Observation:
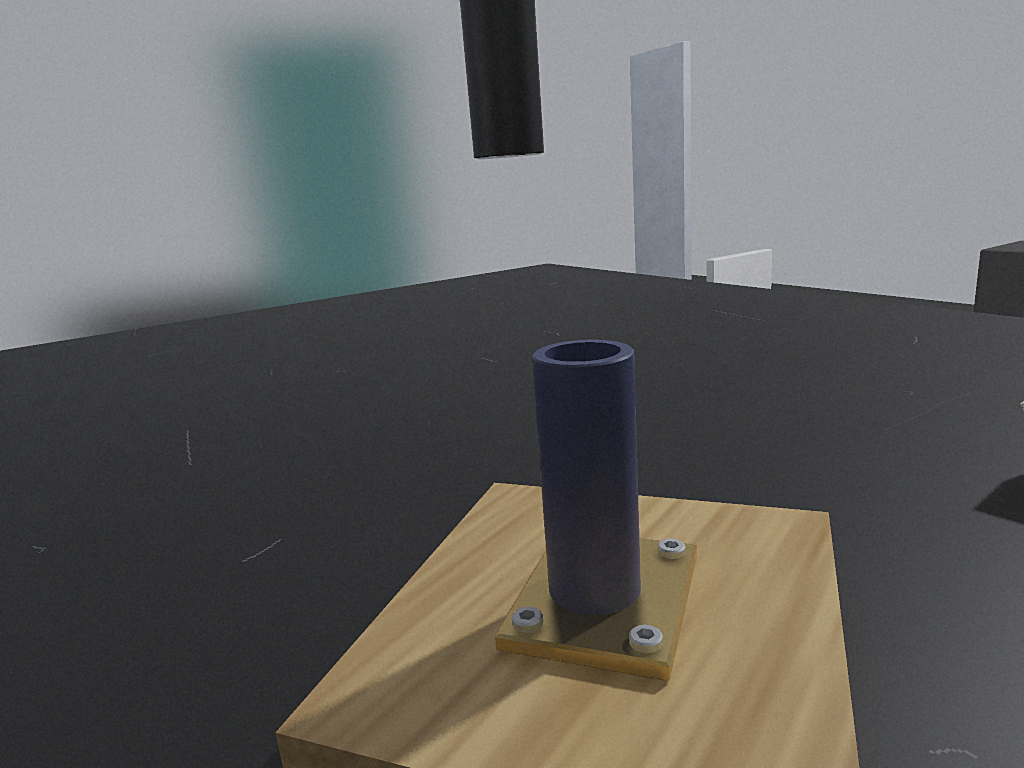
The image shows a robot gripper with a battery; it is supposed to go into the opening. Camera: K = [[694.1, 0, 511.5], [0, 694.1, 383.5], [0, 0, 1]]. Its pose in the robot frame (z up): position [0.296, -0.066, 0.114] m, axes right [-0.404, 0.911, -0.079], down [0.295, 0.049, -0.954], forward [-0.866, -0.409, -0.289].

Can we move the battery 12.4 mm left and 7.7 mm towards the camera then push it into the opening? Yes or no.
No. That move goes the wrong way. Shift the battery 12.4 mm right and 7.7 mm towards the camera. Then slide it straight in.
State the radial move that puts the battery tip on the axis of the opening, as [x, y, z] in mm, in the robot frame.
[2.6, 14.4, 0.0]
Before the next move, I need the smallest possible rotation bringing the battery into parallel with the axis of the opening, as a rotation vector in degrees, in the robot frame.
[0, 0, 0]
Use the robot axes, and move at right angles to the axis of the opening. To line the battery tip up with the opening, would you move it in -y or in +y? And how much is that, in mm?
+y, 14.4 mm
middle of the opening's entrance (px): (582, 351)
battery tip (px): (509, 156)
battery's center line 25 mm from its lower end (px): (498, 20)
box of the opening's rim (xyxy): [544, 342, 620, 361]
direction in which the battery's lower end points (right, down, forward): [0.08, 0.95, 0.29]
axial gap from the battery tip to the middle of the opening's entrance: 39.6 mm
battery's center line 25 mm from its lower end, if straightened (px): (498, 20)
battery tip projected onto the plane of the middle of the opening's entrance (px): (523, 346)
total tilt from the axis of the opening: 0°
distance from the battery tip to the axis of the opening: 14.6 mm
